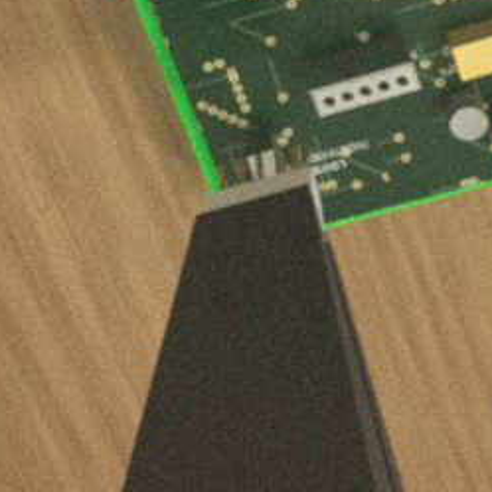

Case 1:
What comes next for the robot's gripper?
Move the held piece 15.3 mm to the right and 3.3 mm nearer to the camera. Then push it straight in.
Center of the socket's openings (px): (365, 91)
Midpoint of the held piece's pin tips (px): (258, 156)
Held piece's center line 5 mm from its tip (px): (260, 179)
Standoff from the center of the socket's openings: 6.9 mm
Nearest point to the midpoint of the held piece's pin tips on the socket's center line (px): (372, 120)
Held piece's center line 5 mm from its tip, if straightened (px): (260, 179)
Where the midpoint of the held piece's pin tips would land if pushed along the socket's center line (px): (256, 126)
